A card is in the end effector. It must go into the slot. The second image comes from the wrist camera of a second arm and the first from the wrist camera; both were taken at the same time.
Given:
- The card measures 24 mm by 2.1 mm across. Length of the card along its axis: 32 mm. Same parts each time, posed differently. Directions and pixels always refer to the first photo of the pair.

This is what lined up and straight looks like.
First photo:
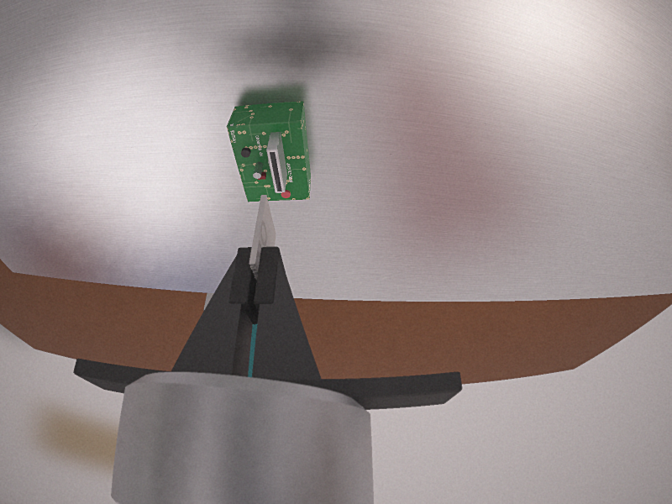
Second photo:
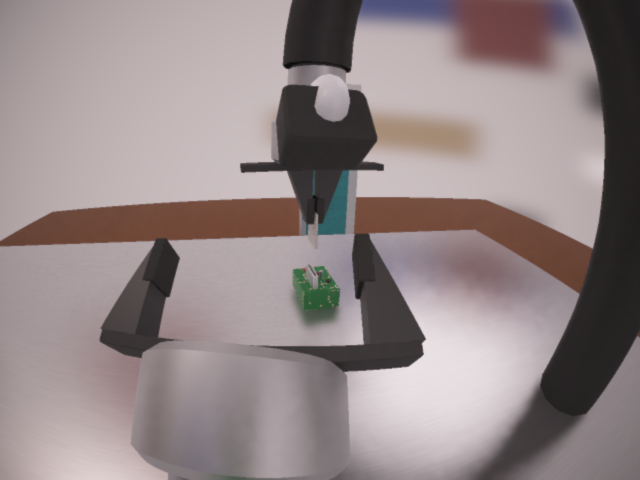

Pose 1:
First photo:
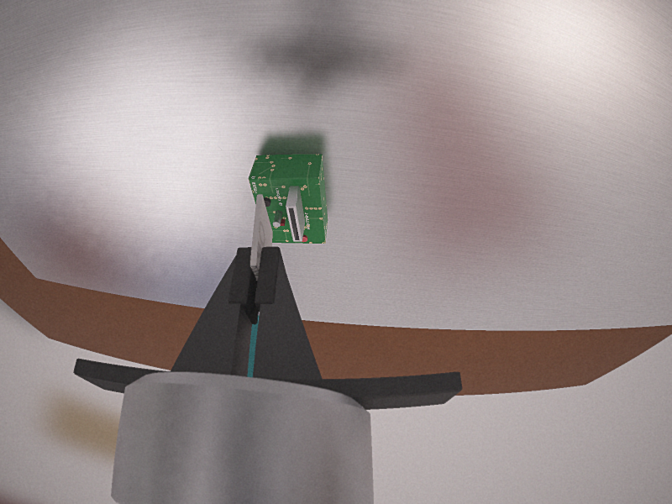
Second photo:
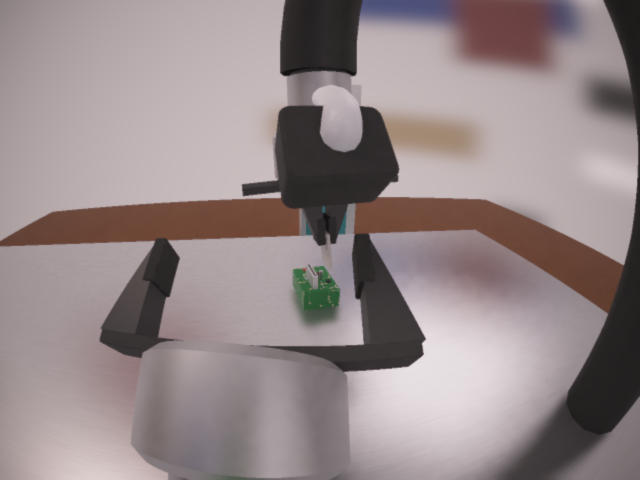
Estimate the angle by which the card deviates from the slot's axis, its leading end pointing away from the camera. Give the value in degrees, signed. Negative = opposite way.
-1

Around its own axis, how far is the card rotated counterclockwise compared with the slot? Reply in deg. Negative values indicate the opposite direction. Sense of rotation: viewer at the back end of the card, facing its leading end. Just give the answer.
-1

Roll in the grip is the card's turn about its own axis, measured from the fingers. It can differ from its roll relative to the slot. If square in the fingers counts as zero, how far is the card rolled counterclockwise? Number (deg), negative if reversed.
0
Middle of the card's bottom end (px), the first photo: (265, 214)

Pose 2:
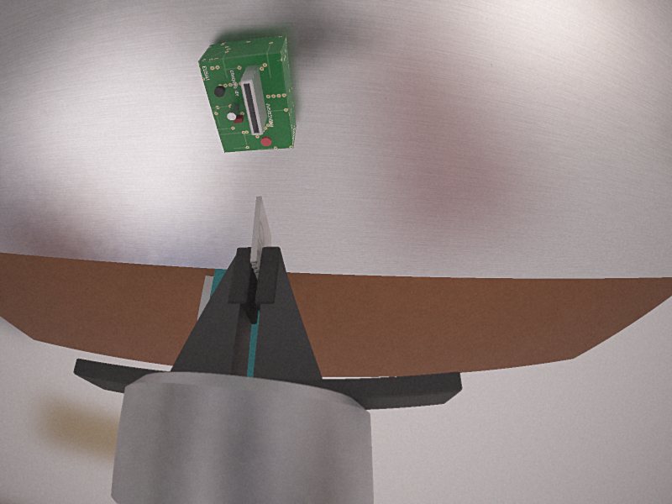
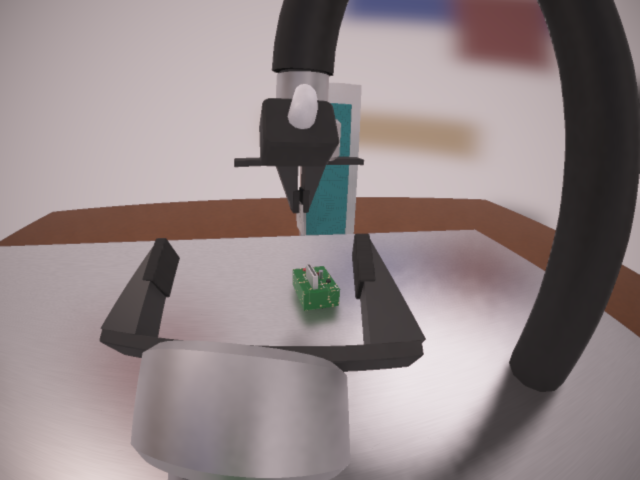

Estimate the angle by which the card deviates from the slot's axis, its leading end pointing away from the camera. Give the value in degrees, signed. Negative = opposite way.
6

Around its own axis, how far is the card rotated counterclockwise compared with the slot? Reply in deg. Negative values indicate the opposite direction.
0

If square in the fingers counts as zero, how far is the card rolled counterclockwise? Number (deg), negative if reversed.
0
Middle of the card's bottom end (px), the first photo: (264, 217)

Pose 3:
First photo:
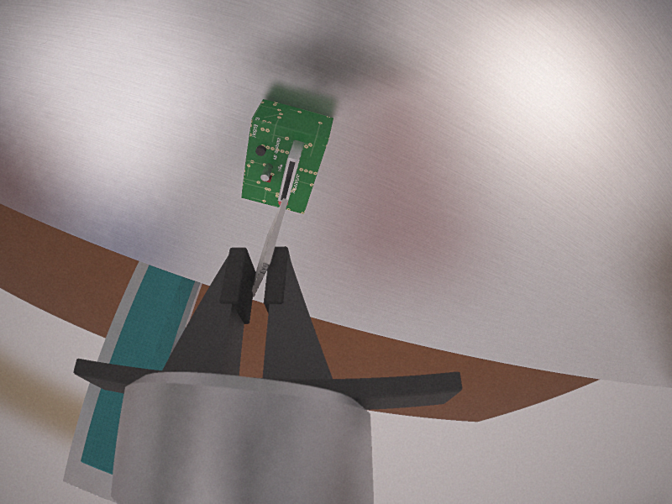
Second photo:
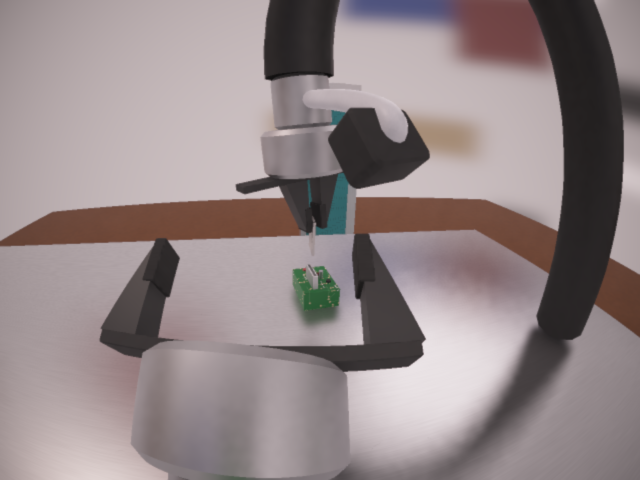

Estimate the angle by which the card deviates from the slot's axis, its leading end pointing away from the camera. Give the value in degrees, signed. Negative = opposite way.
3

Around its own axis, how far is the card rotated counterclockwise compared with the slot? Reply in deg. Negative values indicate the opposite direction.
-8

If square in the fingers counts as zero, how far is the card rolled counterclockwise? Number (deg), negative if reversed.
-26
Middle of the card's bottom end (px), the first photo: (277, 218)

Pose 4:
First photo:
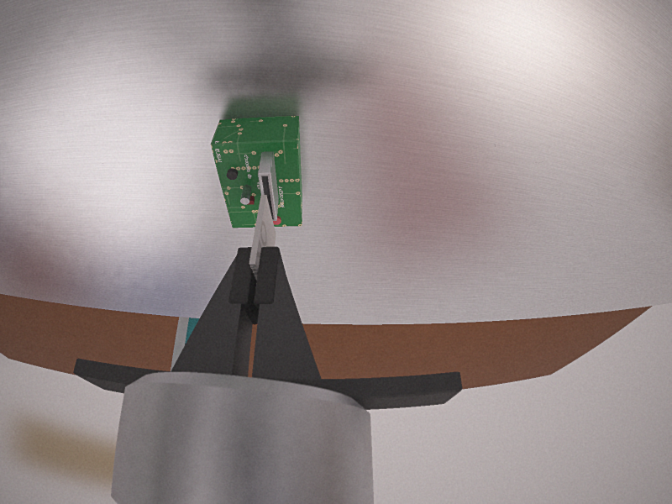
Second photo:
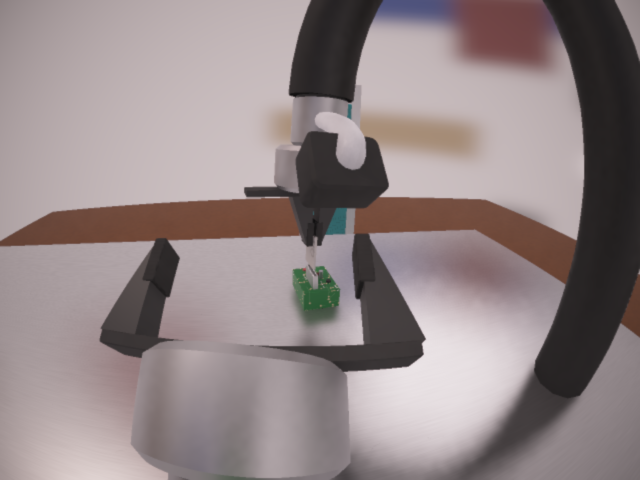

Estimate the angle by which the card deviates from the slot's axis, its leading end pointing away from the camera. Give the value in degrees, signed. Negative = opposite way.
-2

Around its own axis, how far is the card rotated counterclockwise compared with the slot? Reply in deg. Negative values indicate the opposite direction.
3

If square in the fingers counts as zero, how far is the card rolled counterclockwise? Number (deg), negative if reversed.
0
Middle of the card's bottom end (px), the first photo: (269, 215)
